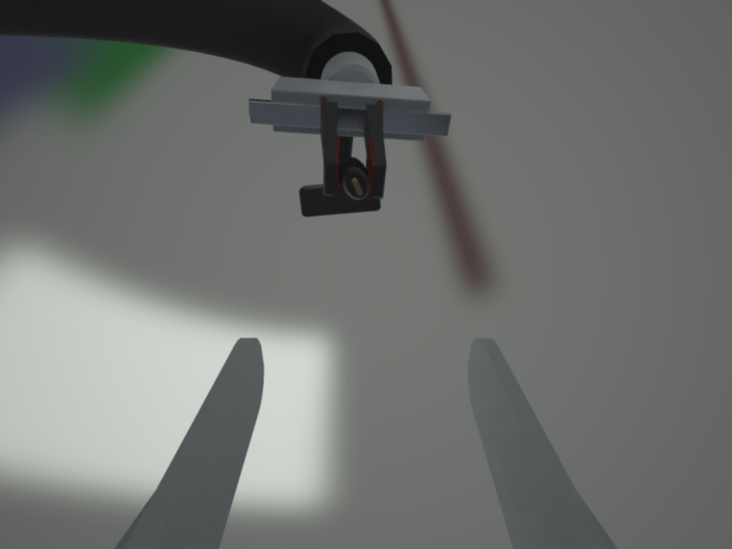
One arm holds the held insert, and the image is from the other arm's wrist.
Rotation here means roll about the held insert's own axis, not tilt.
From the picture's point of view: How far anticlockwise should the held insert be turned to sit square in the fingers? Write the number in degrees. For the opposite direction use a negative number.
-28
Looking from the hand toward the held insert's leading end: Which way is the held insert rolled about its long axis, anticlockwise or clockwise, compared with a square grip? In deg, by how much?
clockwise, 28°
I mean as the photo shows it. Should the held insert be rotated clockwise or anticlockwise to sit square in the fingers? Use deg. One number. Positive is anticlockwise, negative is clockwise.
-28
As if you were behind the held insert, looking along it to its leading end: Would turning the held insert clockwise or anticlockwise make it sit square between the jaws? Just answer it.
anticlockwise
